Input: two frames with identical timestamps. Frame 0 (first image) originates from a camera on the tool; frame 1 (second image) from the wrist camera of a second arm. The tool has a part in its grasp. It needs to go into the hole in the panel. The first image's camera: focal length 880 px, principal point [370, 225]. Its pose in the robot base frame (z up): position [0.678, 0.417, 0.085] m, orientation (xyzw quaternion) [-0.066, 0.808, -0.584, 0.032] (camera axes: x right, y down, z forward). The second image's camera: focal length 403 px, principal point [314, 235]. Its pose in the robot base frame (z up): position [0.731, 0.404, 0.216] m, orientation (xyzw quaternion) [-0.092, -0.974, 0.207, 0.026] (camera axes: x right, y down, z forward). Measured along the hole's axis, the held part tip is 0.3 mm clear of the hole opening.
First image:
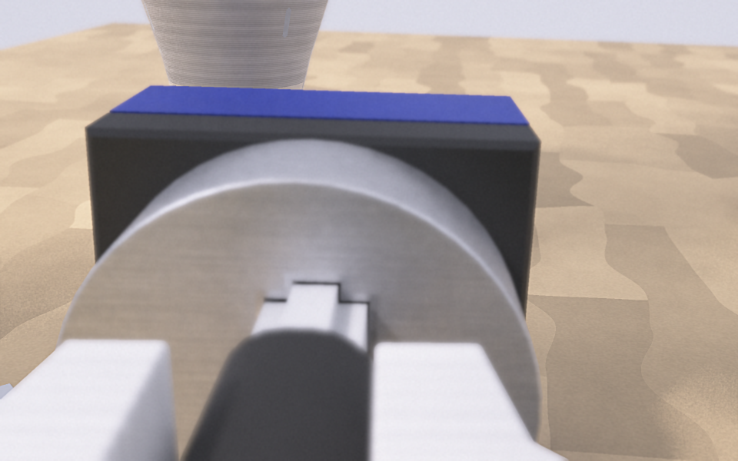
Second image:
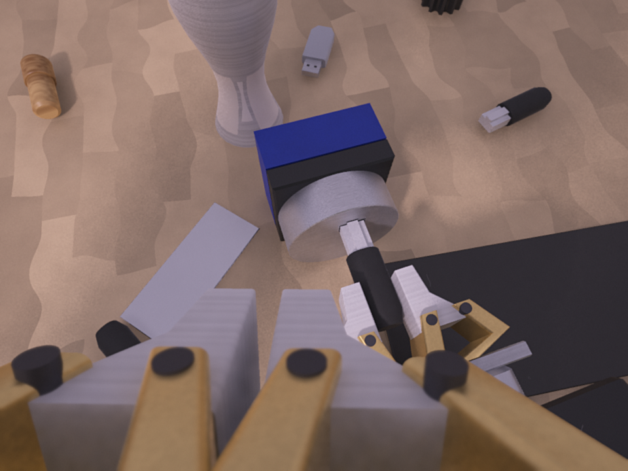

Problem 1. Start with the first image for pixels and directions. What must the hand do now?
It's lined up and straight, so guide it straight in.
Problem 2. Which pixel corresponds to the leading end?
[316, 329]
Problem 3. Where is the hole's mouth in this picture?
[316, 327]
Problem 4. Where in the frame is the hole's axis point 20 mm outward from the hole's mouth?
[298, 418]
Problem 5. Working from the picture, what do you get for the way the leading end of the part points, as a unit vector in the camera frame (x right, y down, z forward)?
[0.04, -0.30, 0.95]
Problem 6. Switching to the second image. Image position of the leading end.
[351, 226]
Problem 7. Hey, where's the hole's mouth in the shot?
[351, 225]
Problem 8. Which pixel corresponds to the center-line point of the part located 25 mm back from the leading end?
[369, 273]
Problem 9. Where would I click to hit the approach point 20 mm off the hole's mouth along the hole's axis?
[365, 262]
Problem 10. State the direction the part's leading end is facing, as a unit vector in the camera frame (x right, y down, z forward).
[-0.29, -0.87, 0.41]
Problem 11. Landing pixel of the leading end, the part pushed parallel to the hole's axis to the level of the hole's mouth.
[351, 225]
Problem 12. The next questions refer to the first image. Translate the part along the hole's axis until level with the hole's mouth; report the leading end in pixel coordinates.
[316, 328]
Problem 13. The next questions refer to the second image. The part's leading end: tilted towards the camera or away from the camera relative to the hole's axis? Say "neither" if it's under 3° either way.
neither
